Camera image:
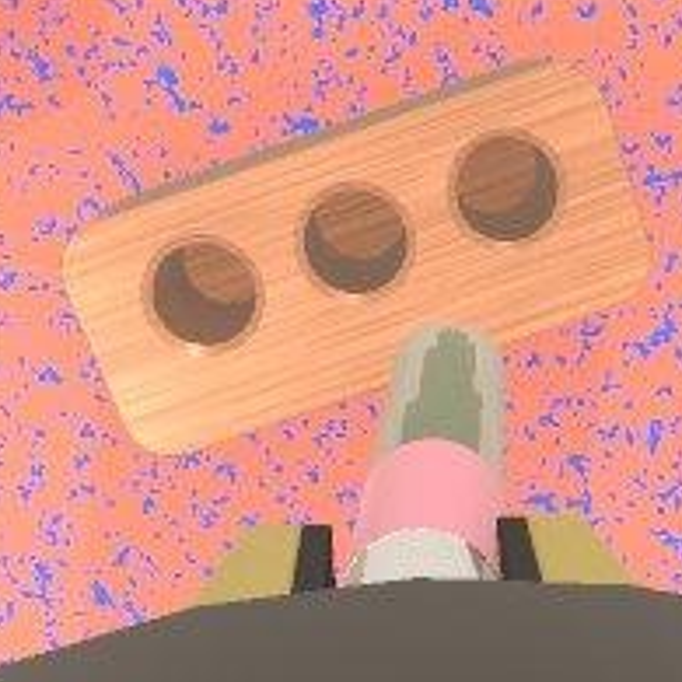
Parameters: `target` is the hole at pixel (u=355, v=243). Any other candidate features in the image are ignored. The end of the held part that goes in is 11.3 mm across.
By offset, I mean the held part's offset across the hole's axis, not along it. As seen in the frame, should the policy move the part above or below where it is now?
Above
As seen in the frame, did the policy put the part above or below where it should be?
Below
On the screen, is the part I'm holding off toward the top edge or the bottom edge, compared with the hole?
bottom
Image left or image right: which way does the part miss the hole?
Image right
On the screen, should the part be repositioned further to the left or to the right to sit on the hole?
It should be repositioned further to the left.
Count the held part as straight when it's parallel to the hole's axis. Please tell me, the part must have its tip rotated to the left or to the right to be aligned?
To the left.
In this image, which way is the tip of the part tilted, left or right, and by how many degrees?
Right, 4 degrees
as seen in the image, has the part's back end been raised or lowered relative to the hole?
it's been lowered.
